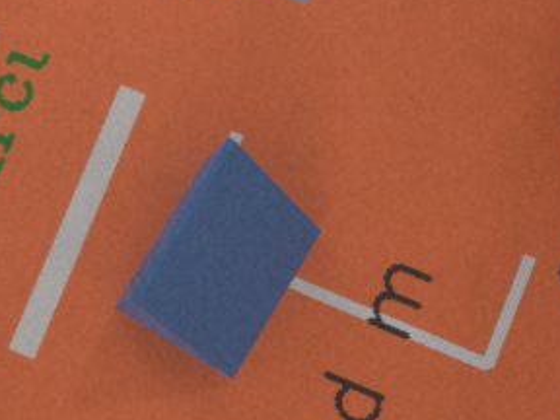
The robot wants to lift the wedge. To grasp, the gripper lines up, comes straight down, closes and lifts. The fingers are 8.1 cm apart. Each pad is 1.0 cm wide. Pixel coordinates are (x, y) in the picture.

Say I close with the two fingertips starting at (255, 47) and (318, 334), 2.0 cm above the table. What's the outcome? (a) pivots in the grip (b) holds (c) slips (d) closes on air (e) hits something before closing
c
